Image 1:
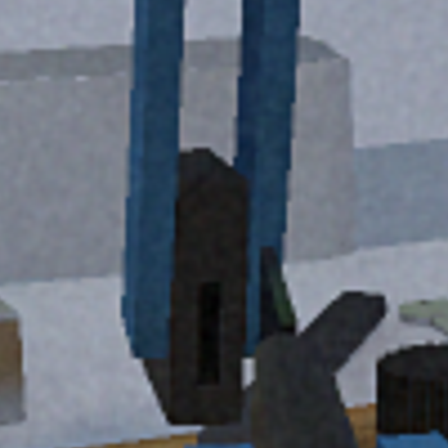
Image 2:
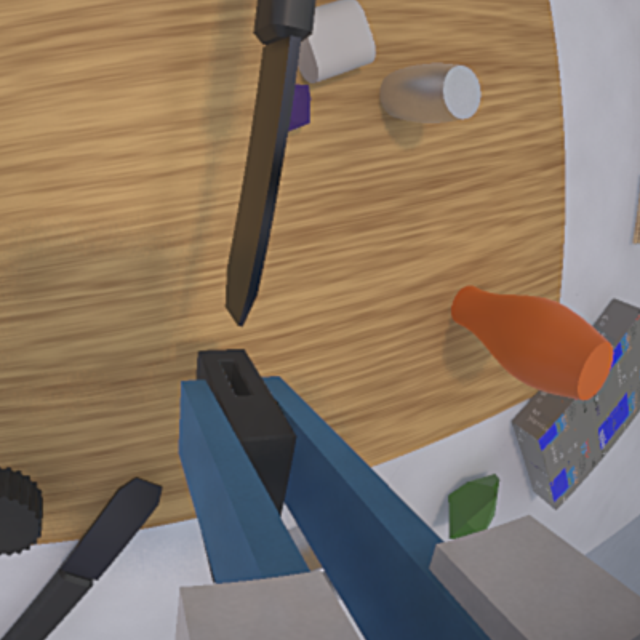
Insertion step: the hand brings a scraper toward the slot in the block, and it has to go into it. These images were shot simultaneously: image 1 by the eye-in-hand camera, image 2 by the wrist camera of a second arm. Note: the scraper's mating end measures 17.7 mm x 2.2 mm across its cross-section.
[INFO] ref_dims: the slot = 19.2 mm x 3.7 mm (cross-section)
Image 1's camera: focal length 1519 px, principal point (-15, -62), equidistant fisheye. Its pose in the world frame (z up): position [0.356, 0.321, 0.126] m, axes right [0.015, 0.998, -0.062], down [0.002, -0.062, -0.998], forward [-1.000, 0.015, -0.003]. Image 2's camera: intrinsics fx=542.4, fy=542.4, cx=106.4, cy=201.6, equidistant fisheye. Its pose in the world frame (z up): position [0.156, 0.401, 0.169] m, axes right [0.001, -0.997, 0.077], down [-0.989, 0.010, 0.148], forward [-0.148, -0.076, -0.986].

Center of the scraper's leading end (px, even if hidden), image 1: (263, 290)
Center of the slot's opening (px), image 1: (210, 335)
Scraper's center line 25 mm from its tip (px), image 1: (272, 327)
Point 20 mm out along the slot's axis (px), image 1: (229, 365)
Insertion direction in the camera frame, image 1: [-0.01, 0.01, 1.00]
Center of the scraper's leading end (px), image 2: (233, 316)
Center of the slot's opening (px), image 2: (235, 376)
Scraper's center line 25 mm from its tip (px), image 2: (256, 200)
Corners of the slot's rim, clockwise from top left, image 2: (219, 360), (233, 359), (252, 394), (236, 395)
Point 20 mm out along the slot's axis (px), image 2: (241, 301)
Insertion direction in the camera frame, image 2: [0.00, 0.99, 0.16]
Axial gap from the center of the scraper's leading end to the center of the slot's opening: 21.3 mm
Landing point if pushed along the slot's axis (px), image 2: (225, 403)
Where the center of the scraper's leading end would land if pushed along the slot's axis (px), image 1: (240, 264)

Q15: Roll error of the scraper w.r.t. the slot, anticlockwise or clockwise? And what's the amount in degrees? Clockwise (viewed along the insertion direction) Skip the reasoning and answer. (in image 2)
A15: 0°

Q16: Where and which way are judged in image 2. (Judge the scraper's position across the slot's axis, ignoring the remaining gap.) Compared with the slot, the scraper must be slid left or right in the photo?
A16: Right

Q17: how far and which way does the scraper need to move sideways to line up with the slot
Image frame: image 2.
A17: 1.5 mm right

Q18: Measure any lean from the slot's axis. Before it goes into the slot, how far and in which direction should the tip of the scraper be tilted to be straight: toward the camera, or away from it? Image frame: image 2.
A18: 2° away from the camera

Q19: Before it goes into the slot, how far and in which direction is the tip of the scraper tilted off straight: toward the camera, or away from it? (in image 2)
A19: 2° toward the camera

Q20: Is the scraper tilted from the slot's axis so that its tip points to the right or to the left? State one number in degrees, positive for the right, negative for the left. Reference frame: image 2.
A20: -8

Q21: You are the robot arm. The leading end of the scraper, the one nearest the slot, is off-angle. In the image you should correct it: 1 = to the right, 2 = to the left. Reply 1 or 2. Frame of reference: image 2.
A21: 1

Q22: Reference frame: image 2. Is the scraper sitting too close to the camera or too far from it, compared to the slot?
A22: Too close

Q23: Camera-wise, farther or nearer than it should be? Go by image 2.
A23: Nearer
